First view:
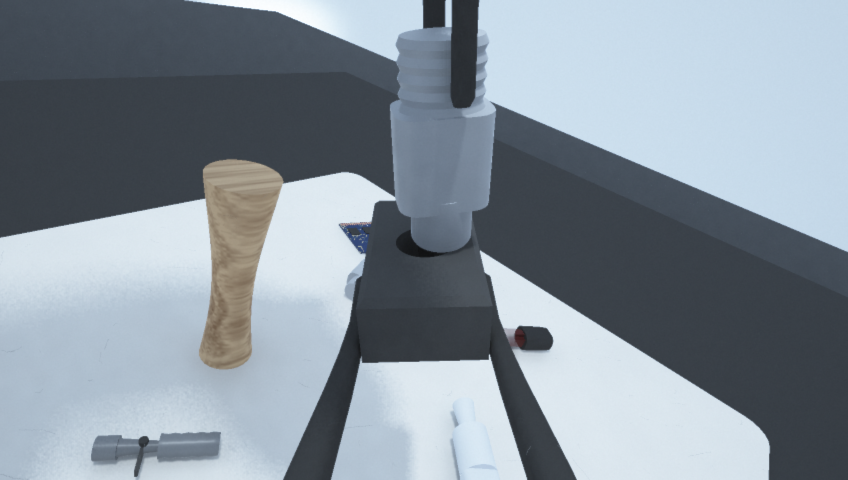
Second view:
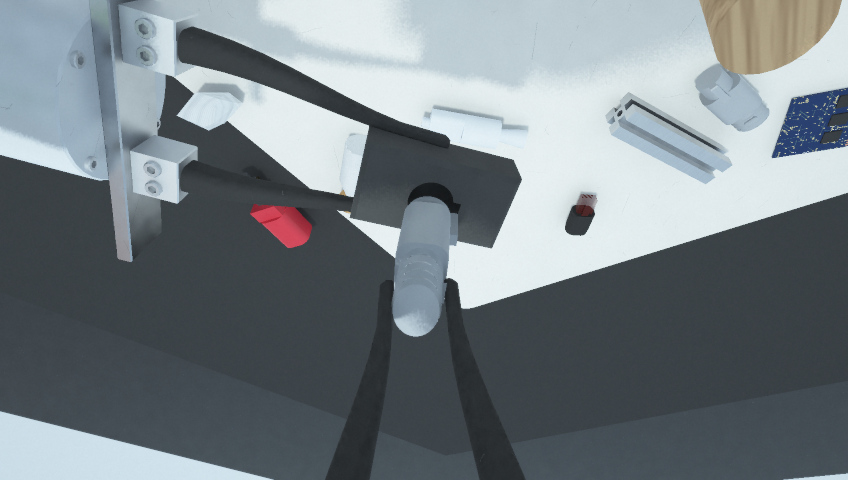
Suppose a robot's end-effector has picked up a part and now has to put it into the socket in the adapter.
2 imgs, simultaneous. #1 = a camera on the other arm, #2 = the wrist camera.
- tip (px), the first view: [441, 235]
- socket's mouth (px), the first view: [425, 241]
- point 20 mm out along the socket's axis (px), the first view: [424, 170]
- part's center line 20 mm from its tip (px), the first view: [441, 166]
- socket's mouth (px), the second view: [430, 203]
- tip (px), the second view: [427, 215]
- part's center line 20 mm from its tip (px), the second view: [423, 247]
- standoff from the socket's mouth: 1.7 mm
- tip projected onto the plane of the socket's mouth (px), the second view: [427, 212]
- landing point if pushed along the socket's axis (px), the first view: [441, 240]
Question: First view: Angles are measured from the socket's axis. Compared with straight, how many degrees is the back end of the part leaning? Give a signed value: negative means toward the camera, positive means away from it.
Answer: -6°
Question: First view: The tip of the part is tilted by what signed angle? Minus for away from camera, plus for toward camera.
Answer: -6°
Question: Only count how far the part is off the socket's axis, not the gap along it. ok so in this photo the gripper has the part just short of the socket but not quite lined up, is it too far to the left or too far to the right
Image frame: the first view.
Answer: too far to the right
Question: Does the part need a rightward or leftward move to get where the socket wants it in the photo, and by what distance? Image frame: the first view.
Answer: Leftward, 4.0 mm
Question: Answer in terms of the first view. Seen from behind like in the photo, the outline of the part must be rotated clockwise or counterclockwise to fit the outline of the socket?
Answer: clockwise
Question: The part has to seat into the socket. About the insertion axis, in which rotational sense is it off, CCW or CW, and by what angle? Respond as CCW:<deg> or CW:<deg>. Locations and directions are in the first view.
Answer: CCW:11
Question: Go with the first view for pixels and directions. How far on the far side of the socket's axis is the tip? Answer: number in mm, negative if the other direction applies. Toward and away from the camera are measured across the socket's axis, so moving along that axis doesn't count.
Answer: 0.3
